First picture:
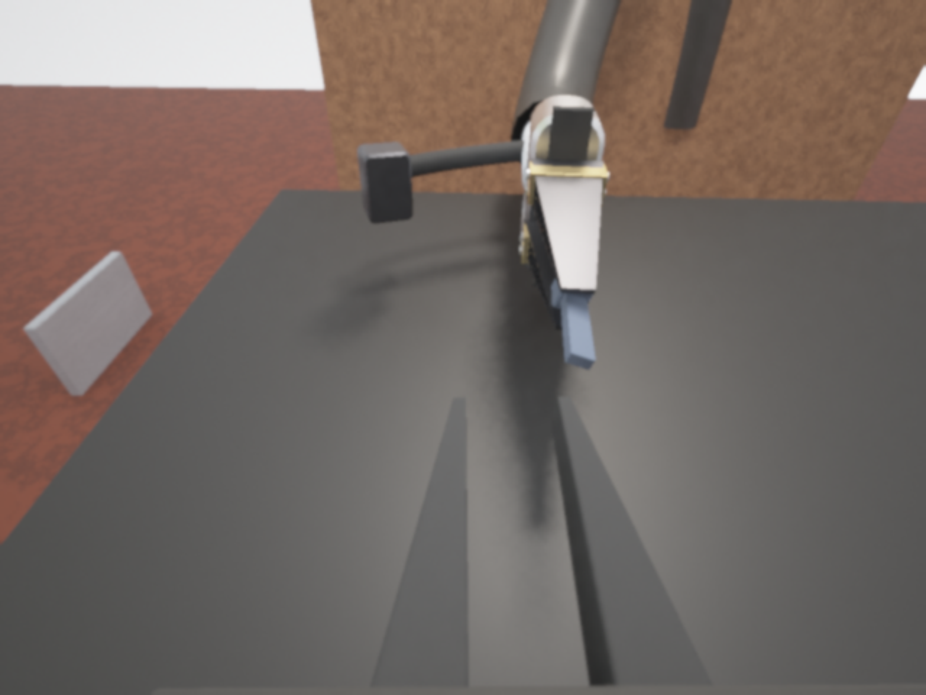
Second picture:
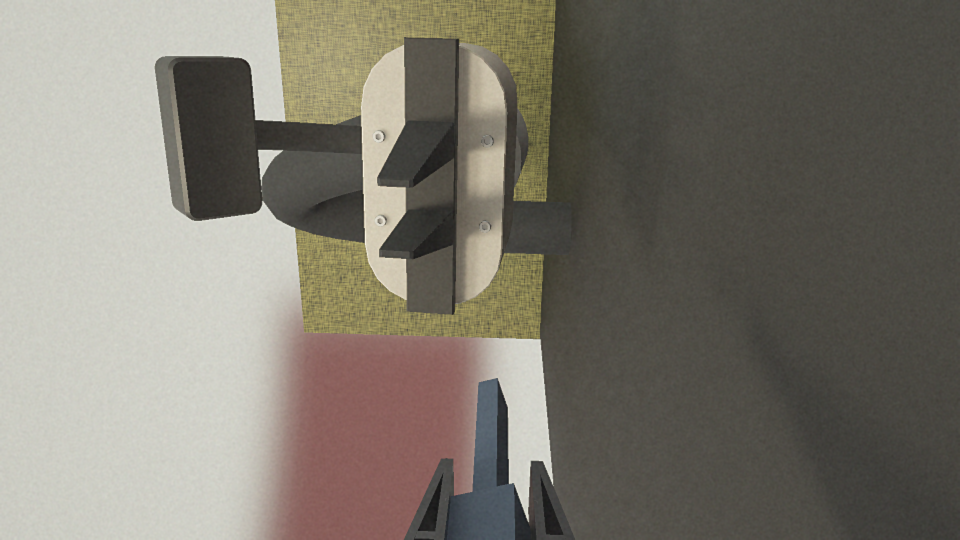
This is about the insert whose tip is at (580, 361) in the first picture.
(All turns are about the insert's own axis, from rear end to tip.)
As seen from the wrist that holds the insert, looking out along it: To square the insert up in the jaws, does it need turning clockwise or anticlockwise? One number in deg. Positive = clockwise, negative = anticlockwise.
17.5
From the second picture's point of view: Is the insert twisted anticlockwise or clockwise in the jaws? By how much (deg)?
17.5° anticlockwise
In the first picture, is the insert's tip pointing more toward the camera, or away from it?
toward
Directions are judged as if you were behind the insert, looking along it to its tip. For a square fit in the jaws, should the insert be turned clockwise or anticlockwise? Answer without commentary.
clockwise
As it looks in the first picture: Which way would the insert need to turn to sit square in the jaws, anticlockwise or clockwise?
anticlockwise
